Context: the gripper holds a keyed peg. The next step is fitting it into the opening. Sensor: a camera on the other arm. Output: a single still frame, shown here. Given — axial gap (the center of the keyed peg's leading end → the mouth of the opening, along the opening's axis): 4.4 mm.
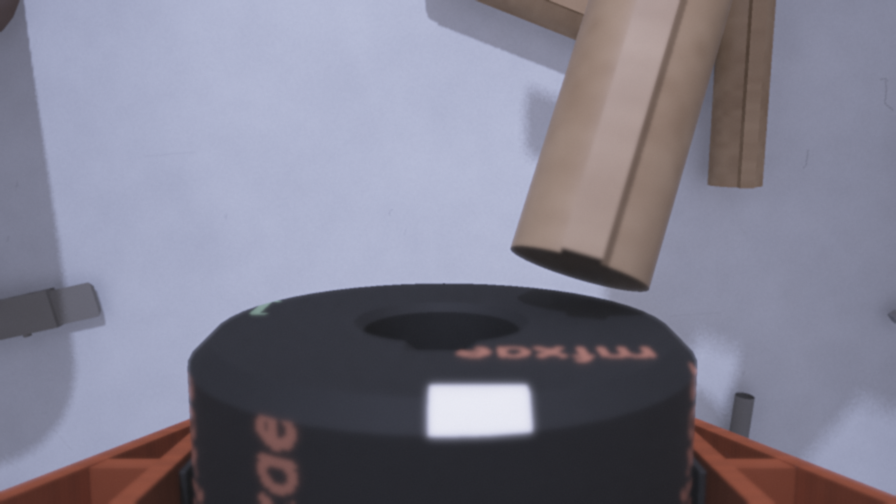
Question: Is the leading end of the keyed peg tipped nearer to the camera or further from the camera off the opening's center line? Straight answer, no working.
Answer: nearer
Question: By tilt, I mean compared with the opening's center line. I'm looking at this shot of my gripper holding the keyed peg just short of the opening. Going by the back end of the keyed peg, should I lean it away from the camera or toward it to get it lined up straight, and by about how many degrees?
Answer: Toward the camera, 17.0°
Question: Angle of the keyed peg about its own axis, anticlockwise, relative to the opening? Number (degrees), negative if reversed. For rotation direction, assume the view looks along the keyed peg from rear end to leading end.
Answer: -10.8
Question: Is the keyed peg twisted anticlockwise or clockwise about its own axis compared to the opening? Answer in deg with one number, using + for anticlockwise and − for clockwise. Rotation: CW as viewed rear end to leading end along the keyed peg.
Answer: -10.8
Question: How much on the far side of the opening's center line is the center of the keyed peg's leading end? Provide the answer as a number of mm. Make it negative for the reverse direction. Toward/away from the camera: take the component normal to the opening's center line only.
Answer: 6.0
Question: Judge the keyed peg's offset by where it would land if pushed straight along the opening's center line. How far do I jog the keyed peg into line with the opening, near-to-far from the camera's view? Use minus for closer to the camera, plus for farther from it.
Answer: -6.0 mm
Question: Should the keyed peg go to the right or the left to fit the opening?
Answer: It should go to the left.
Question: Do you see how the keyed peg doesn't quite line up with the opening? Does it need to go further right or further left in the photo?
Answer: It needs to go further left.
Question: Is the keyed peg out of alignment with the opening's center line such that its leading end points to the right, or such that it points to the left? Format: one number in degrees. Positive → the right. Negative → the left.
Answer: -16.5
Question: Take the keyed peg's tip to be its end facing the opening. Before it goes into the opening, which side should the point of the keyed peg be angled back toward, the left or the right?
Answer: It should be angled back toward the right.
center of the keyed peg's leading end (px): (578, 269)
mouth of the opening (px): (441, 320)
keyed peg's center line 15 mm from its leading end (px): (617, 138)
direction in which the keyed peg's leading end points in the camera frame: [-0.31, 0.94, -0.12]
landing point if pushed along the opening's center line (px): (577, 309)
